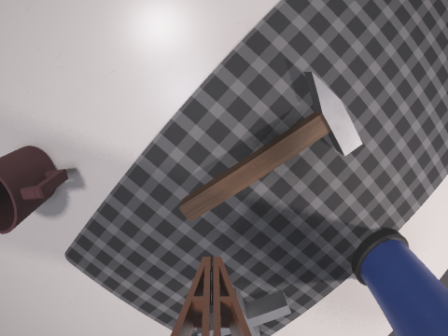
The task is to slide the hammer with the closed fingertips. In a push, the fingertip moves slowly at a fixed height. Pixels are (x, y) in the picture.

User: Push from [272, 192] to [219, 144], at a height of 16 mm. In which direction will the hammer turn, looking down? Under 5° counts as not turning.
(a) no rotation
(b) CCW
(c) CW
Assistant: c
